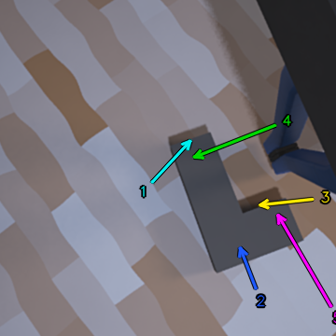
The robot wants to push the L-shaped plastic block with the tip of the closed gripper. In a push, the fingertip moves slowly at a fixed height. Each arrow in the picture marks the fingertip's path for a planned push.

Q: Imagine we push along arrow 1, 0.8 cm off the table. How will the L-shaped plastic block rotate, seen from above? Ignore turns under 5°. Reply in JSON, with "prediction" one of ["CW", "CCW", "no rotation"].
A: {"prediction": "CW"}
